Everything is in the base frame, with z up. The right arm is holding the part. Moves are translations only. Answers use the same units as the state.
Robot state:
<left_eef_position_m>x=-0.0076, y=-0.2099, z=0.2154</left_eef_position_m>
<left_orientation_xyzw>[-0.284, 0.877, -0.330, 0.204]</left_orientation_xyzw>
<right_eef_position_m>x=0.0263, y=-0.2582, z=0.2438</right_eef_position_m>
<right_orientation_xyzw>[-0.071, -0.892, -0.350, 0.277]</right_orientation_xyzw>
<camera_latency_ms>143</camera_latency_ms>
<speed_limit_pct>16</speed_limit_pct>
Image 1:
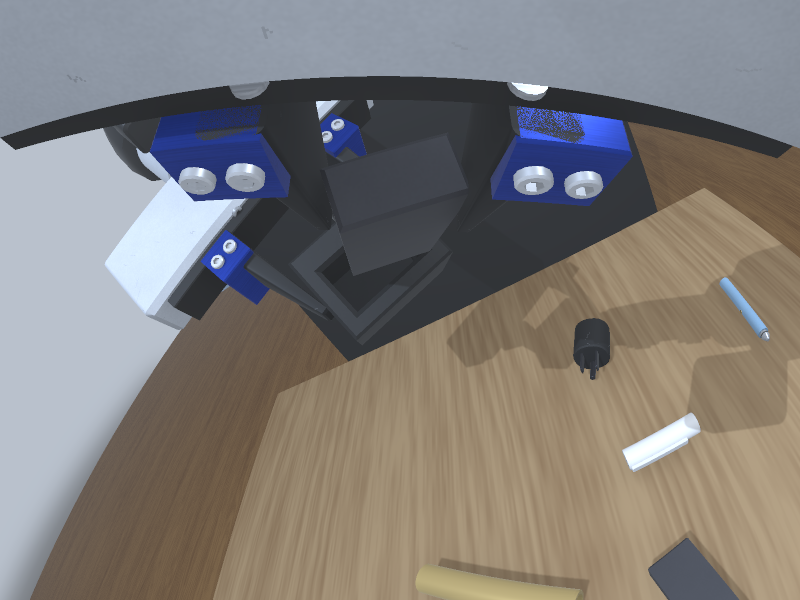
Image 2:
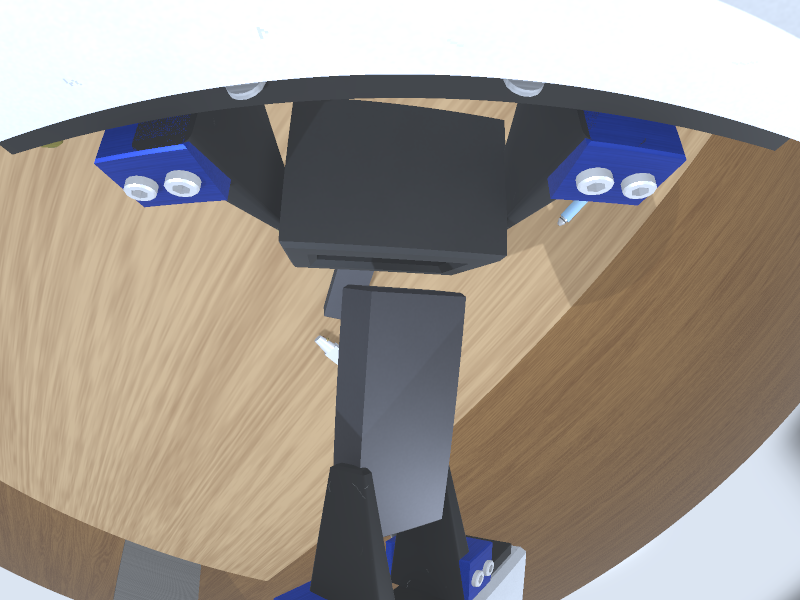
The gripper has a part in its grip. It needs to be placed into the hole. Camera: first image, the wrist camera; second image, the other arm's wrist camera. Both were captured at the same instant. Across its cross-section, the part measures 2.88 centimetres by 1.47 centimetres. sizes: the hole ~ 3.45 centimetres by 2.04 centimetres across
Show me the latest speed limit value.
16%
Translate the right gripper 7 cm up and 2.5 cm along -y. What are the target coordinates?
x=0.0263, y=-0.2832, z=0.3138
